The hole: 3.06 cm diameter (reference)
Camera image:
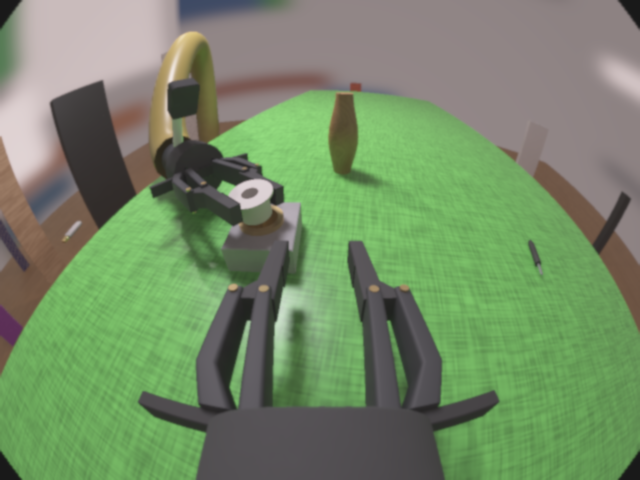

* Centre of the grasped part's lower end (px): (256, 213)
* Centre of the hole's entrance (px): (260, 217)
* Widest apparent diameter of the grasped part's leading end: 32 px
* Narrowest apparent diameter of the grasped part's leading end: 20 px
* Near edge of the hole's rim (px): (262, 227)
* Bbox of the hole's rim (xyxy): [243, 207, 278, 228]
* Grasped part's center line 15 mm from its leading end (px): (251, 200)
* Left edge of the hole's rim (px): (243, 220)
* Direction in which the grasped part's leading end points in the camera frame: [0.07, 0.65, 0.75]
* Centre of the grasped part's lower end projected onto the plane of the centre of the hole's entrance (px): (257, 218)
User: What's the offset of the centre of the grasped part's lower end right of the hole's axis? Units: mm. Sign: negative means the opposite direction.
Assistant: -3.1
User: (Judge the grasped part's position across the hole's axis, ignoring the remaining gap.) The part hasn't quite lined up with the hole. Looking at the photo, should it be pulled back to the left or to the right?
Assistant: It should be pulled back to the right.
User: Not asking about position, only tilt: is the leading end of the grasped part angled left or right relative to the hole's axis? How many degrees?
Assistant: 5.7 degrees right
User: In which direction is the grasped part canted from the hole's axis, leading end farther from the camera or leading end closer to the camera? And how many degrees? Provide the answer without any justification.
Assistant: 6.5 degrees farther
